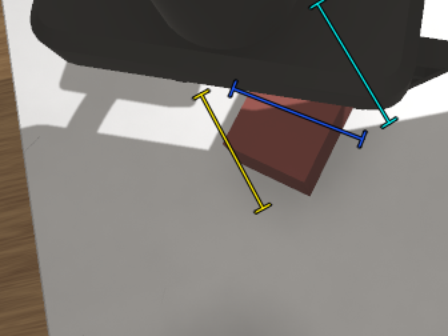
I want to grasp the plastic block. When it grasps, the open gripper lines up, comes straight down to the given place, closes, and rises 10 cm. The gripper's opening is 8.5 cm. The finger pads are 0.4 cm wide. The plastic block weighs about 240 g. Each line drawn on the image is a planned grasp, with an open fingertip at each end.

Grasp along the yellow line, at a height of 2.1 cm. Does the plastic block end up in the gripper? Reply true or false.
false
